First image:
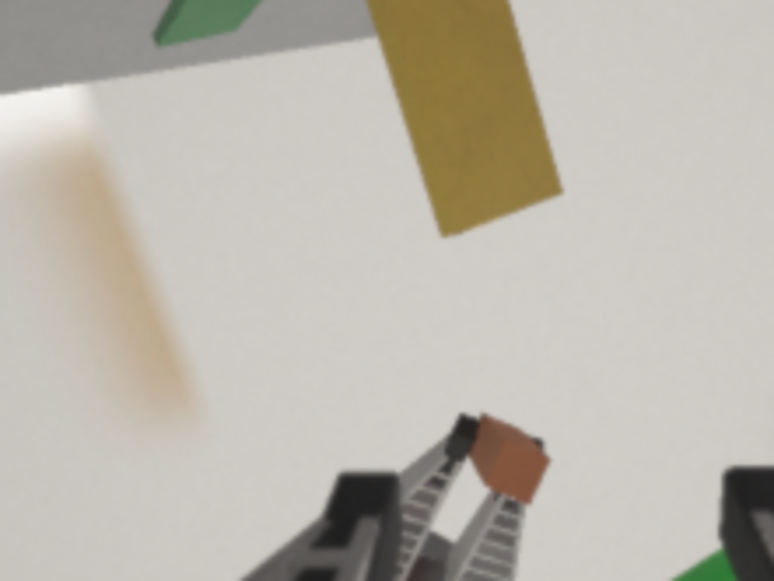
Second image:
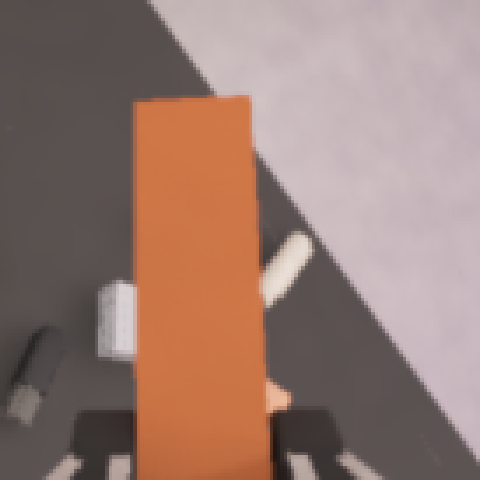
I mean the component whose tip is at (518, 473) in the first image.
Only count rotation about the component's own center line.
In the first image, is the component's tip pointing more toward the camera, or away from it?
toward

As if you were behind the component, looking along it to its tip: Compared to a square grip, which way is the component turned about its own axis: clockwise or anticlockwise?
anticlockwise
